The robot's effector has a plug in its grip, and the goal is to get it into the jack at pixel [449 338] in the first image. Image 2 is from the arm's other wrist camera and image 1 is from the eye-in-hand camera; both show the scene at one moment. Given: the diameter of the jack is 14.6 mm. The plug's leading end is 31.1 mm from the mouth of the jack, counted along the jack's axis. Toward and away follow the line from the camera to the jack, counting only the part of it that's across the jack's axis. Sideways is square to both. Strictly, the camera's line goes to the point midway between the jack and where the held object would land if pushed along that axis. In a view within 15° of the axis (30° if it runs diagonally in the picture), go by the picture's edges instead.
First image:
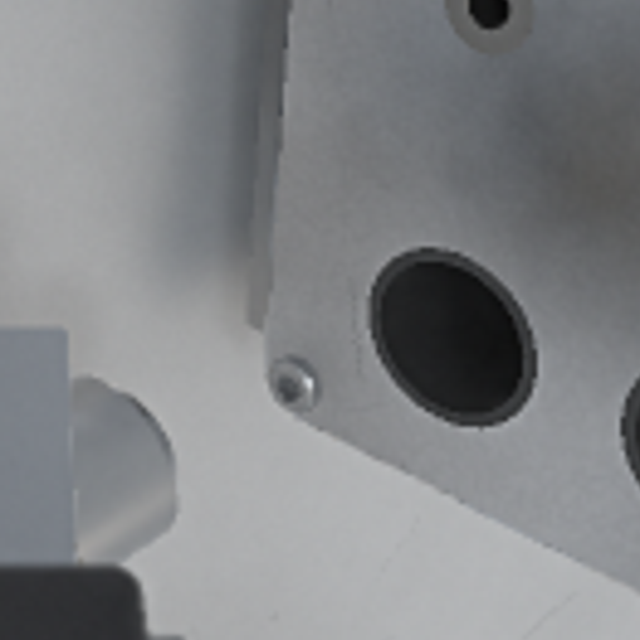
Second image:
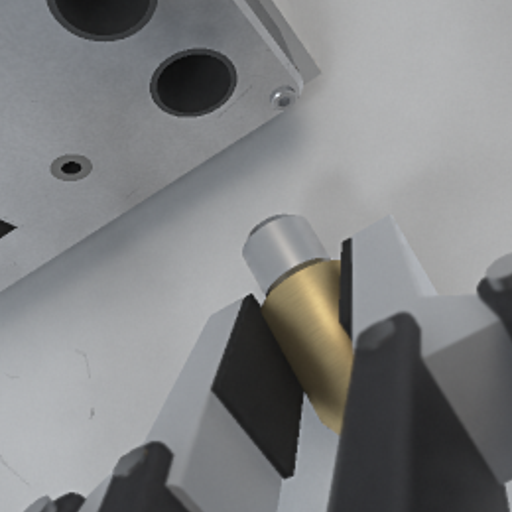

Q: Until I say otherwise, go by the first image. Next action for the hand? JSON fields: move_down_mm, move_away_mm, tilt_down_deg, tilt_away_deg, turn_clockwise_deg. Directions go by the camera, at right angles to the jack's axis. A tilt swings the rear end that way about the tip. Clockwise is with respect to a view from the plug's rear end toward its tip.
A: {"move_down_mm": 6.9, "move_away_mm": -6.7, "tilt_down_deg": 0, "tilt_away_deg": -8, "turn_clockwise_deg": 0}
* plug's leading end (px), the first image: [135, 444]
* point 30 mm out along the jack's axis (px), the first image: [239, 484]
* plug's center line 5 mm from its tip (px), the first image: [88, 474]
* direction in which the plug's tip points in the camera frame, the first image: [0.75, -0.33, 0.57]
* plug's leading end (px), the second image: [271, 231]
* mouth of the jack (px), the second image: [194, 84]
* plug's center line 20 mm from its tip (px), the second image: [321, 317]
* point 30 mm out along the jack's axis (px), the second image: [240, 208]
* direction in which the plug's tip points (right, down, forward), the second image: [-0.49, -0.82, 0.30]
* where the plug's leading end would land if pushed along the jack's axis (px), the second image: [223, 109]
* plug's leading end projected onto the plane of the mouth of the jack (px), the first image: [358, 304]
